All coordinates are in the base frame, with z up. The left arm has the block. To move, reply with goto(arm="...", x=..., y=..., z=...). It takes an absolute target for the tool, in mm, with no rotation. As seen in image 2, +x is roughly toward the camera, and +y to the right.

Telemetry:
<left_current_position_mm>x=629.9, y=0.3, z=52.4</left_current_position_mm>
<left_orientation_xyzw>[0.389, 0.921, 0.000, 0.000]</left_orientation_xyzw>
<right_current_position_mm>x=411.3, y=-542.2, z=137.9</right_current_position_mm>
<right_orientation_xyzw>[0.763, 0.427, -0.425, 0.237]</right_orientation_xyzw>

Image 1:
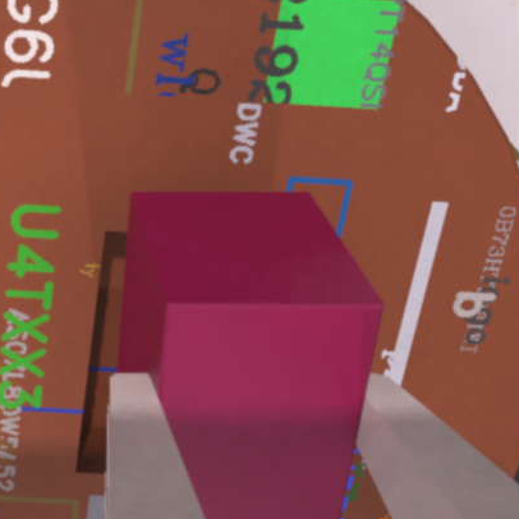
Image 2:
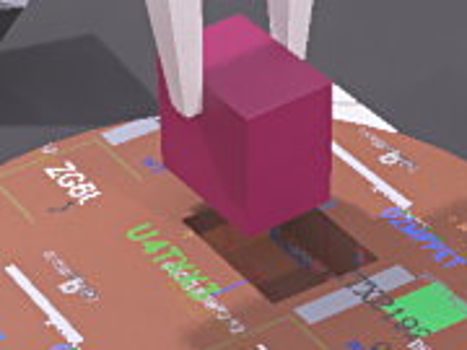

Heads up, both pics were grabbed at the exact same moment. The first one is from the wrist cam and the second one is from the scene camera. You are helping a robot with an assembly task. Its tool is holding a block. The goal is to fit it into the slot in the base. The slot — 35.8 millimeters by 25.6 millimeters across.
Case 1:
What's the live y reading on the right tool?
-542.2

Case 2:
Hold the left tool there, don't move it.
goto(arm="left", x=629.9, y=0.3, z=52.4)

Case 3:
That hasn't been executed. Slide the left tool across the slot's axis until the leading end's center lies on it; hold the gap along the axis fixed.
goto(arm="left", x=638.2, y=8.1, z=52.4)
